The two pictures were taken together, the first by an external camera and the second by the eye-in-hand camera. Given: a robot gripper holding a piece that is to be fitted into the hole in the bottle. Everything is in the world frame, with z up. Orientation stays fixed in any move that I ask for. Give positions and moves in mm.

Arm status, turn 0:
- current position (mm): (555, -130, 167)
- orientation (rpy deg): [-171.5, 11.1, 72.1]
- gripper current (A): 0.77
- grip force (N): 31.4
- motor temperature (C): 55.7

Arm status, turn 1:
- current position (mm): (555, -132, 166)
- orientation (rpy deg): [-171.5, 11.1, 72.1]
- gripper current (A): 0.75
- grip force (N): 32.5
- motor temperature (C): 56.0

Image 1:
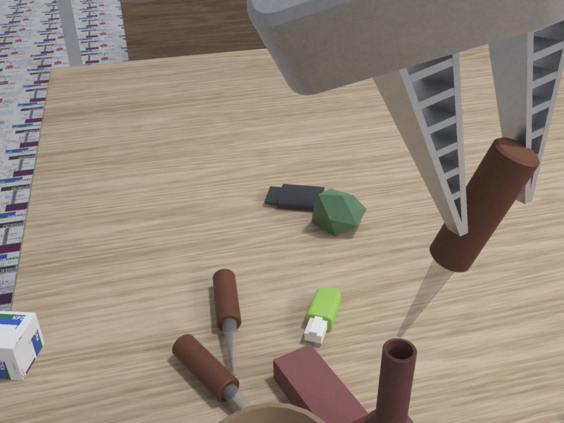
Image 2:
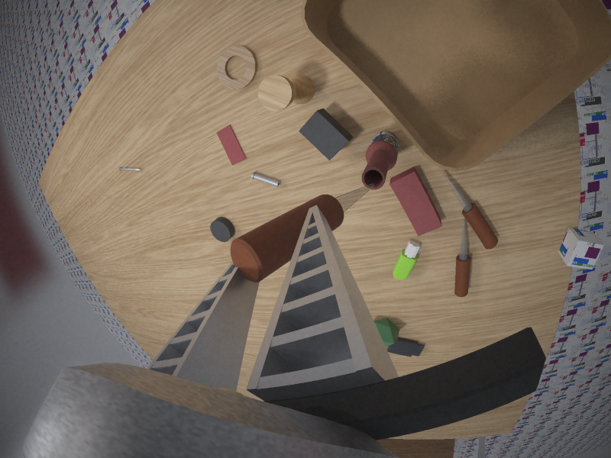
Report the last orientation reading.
[-171.5, 11.1, 72.1]
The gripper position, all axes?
(555, -132, 166)
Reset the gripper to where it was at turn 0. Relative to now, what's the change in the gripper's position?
(0, 2, 1)
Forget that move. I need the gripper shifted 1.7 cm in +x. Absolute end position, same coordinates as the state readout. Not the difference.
(572, -132, 166)
